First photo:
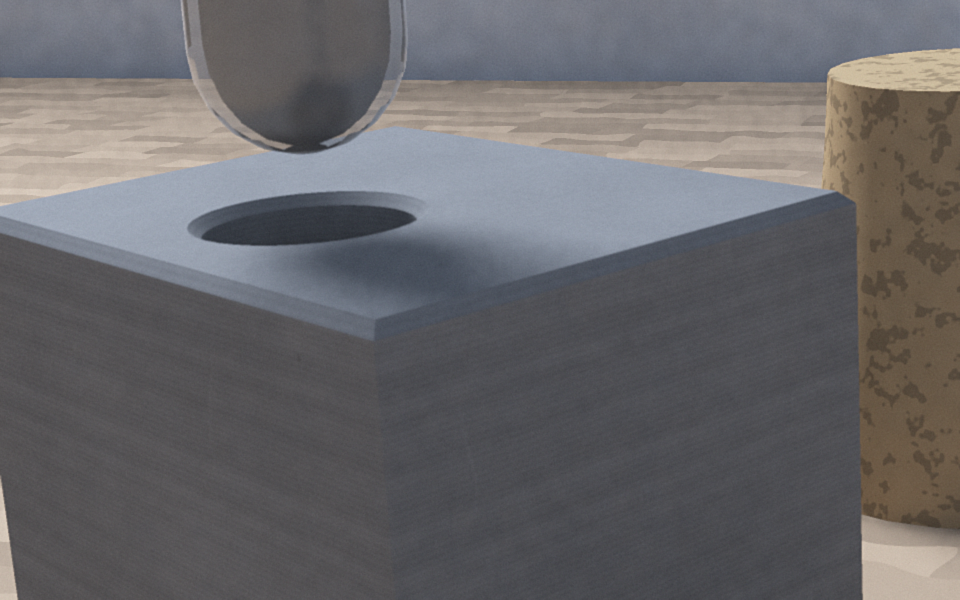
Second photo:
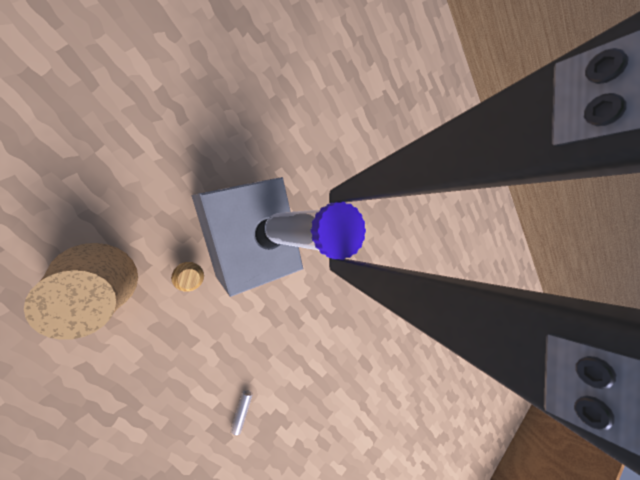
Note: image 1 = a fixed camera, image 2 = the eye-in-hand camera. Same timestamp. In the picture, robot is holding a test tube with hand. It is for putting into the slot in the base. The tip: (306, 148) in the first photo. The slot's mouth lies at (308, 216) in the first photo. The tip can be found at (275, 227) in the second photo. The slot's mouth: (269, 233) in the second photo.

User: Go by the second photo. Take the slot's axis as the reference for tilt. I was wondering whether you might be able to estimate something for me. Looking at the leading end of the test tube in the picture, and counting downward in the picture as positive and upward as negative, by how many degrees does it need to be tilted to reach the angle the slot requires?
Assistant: -4°
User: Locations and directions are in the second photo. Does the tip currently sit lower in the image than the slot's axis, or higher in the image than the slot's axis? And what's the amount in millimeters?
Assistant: Higher, 5.3 mm
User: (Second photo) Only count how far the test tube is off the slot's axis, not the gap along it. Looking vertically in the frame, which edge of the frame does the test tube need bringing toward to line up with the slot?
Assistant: The bottom edge
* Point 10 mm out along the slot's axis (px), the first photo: (300, 127)
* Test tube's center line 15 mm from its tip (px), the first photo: (294, 9)
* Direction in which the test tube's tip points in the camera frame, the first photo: [0.05, 0.95, 0.32]
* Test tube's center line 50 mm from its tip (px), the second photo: (303, 229)
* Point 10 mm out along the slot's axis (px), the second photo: (274, 234)
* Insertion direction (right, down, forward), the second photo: [-0.49, -0.10, 0.87]
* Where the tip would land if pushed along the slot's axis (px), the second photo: (271, 227)
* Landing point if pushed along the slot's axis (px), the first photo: (313, 226)
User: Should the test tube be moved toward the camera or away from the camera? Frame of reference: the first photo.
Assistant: away from the camera
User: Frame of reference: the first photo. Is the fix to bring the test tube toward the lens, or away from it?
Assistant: Away from the lens, 5.3 mm.
